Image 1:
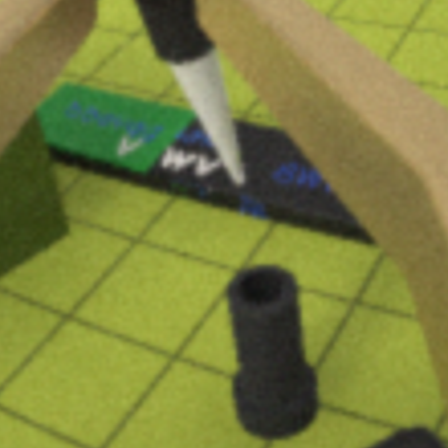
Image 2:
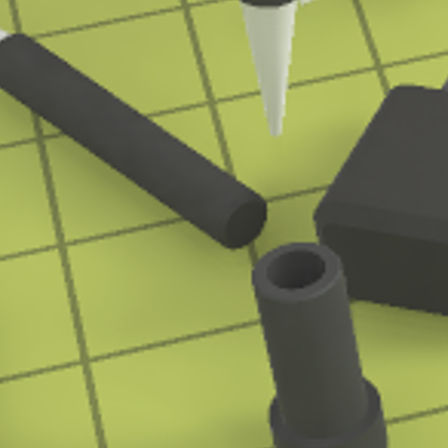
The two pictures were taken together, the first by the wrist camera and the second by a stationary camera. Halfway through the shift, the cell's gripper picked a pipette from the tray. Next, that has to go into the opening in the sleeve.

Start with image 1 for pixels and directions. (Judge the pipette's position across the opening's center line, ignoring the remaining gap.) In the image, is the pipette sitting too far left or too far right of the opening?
Left
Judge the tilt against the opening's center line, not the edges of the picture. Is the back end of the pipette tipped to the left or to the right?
left
